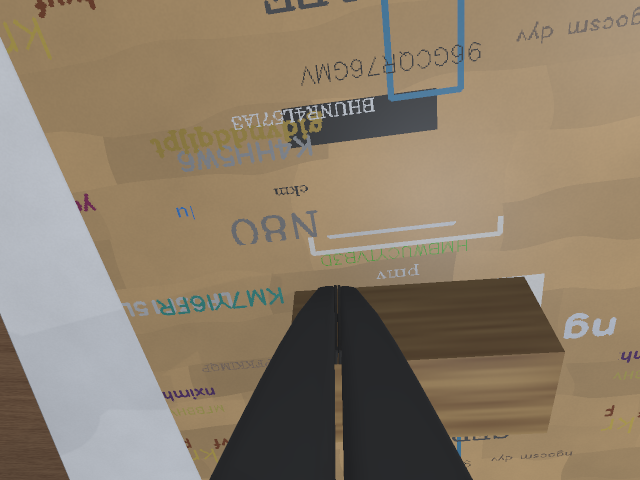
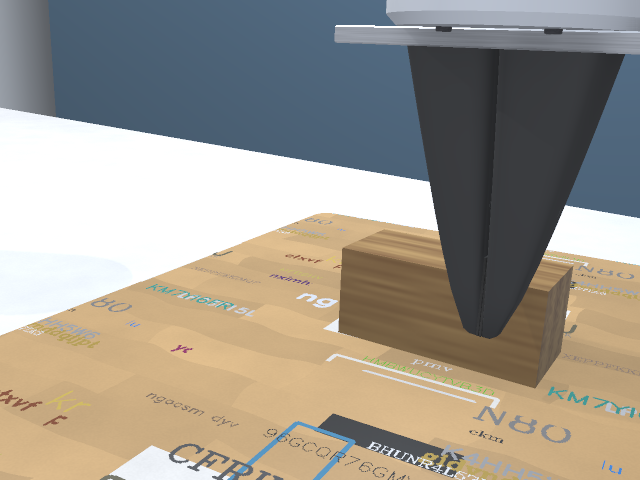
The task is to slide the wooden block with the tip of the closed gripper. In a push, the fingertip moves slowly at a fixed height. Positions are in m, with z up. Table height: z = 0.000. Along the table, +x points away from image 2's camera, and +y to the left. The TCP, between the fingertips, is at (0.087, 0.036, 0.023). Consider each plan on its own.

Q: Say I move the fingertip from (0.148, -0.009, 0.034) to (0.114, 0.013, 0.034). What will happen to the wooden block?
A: It slides, and turns clockwise by about 25° (seen from above).

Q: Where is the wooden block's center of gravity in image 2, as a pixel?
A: (451, 299)

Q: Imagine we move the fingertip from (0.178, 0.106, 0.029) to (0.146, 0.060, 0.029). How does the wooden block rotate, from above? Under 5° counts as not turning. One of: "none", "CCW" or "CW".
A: none

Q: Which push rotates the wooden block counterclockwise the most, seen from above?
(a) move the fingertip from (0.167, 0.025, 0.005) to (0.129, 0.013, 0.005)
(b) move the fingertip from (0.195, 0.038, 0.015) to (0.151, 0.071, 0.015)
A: (b)
